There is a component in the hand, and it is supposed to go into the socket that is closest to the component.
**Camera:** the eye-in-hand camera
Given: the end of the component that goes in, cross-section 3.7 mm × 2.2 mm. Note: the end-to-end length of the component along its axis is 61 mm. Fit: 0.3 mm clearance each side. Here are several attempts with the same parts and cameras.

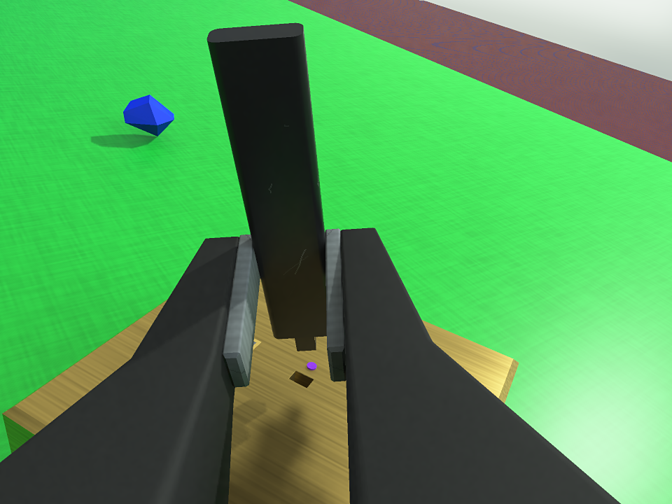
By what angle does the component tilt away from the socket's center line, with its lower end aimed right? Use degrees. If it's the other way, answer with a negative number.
11
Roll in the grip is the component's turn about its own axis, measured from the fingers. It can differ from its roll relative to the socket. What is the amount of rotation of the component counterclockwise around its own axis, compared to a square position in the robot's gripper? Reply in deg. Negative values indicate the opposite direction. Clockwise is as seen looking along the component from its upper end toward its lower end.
0
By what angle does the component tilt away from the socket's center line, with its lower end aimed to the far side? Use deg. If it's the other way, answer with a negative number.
12
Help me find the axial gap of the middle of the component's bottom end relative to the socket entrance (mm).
8.7 mm

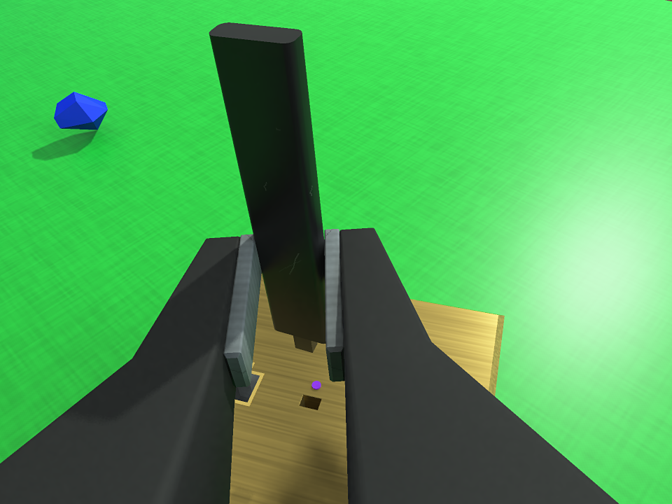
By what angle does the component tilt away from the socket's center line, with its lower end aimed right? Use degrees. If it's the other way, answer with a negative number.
0
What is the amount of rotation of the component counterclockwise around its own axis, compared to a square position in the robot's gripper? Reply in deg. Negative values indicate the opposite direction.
-23
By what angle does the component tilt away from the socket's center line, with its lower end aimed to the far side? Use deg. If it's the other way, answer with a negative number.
0
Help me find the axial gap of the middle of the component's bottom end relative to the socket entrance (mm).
18.9 mm

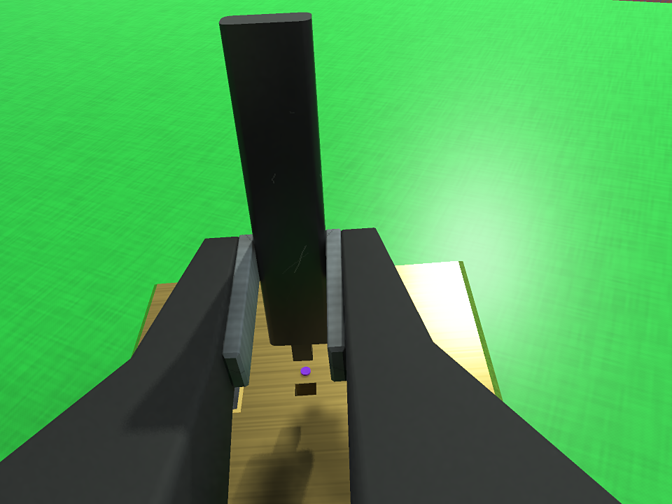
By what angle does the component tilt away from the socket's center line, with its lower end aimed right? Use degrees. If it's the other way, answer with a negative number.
-3
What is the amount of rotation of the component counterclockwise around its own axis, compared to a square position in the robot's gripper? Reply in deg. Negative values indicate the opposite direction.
0
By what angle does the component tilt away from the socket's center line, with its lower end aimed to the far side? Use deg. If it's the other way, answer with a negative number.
-3
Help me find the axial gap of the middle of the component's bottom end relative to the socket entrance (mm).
8.7 mm
